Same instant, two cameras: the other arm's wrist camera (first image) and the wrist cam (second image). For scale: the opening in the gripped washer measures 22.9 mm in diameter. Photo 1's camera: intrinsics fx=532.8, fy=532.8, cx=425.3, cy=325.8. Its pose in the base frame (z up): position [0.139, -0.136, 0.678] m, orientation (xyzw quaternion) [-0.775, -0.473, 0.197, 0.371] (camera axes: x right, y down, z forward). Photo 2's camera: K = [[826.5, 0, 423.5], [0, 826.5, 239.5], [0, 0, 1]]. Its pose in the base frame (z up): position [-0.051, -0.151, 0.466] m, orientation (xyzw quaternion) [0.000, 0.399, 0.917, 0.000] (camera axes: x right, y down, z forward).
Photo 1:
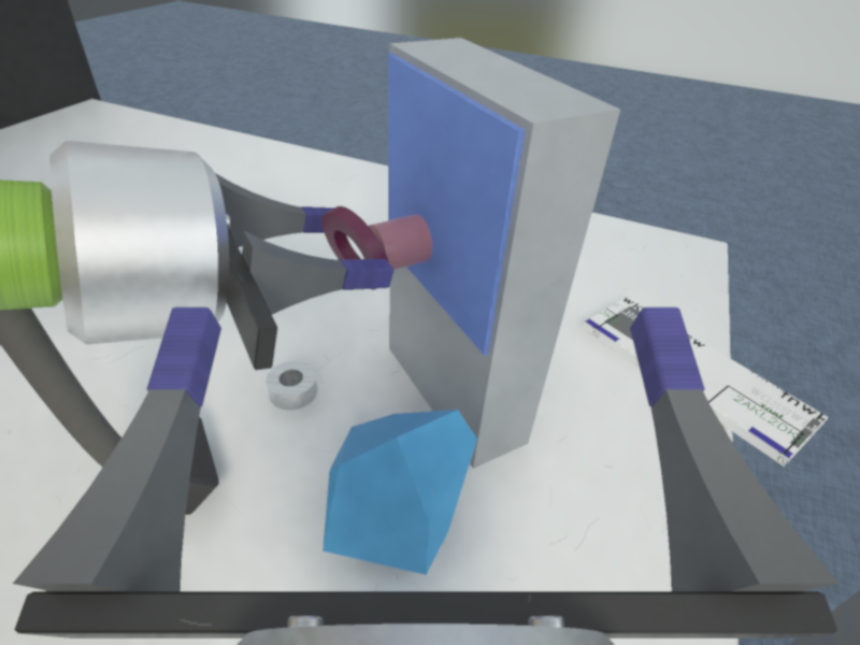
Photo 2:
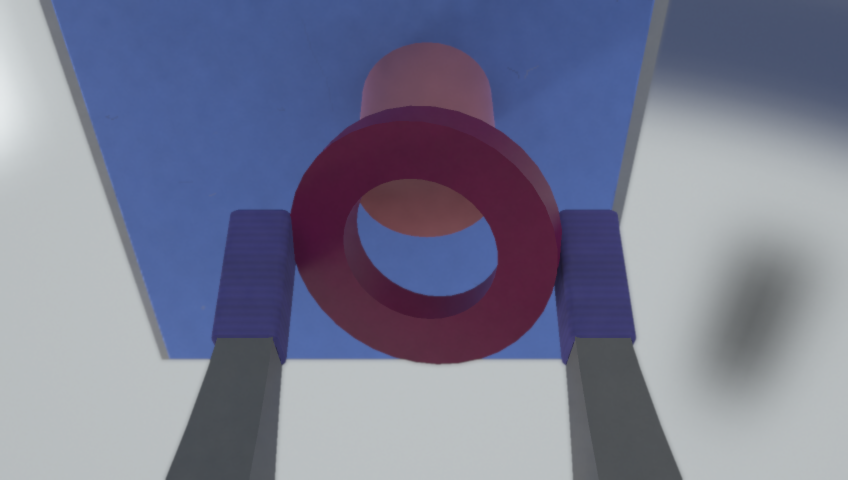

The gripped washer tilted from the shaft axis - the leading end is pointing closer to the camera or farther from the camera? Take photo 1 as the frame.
farther

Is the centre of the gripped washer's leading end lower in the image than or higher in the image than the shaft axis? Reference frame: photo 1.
higher

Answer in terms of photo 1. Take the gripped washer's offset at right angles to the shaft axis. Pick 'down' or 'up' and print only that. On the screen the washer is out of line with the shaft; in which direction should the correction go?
down

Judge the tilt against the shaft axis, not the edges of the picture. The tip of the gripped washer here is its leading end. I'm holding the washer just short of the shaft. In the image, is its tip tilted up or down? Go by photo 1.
Up

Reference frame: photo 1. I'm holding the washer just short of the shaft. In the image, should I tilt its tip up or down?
Down

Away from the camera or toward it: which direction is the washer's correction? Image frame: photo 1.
Away from the camera.

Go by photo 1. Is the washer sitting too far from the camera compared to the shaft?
No

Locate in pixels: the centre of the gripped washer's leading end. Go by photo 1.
(361,244)

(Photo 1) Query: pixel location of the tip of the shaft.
(376,249)

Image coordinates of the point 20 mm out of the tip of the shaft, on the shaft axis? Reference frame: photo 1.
(334,259)

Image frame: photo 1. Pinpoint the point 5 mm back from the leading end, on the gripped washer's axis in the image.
(353,250)

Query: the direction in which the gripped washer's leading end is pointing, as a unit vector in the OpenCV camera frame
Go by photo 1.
[0.73, -0.59, 0.36]

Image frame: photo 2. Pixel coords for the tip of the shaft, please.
(427,183)

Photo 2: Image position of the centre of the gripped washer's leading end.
(429,231)

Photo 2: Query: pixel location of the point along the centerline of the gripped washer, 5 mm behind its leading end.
(421,246)

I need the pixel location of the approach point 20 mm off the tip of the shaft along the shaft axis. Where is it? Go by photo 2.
(427,276)

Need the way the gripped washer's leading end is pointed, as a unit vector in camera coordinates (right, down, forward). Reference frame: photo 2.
[0.24, -0.46, 0.85]

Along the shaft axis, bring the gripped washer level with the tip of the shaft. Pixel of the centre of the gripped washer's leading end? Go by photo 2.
(429,202)

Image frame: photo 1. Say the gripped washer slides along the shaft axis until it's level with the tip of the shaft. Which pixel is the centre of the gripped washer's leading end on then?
(375,241)

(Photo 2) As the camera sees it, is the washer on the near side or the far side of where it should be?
the far side

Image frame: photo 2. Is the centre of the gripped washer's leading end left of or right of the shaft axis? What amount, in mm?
right, 0.3 mm
